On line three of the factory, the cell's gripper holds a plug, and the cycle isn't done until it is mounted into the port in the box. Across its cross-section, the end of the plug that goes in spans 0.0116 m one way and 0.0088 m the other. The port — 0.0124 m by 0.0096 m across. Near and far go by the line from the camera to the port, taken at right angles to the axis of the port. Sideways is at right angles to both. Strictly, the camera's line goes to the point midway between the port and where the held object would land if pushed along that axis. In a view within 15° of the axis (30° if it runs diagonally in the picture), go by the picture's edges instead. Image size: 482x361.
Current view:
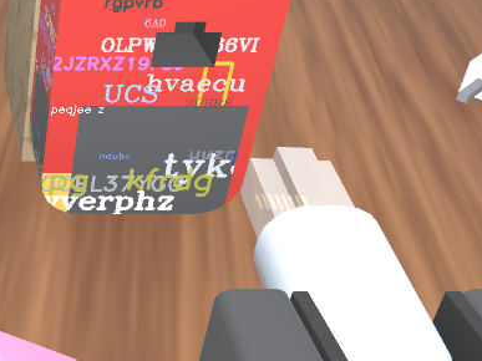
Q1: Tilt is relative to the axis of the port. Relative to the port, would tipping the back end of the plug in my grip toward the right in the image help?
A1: Yes
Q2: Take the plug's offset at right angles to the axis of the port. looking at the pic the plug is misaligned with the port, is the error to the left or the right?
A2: to the right
